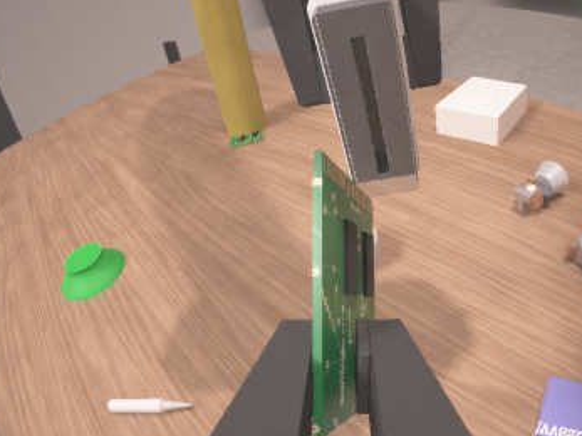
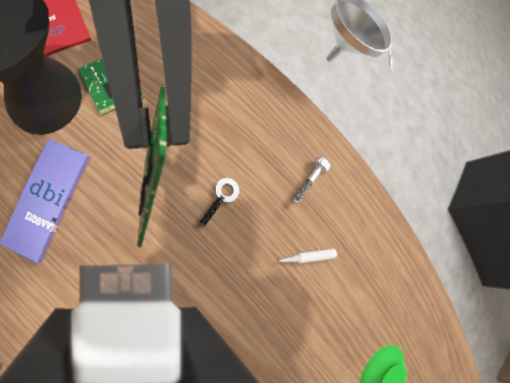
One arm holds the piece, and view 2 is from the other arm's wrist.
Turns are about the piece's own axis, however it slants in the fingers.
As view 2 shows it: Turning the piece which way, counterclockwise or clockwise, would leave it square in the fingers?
Counterclockwise

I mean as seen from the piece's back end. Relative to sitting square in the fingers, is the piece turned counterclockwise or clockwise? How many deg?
Counterclockwise, 17.6 degrees
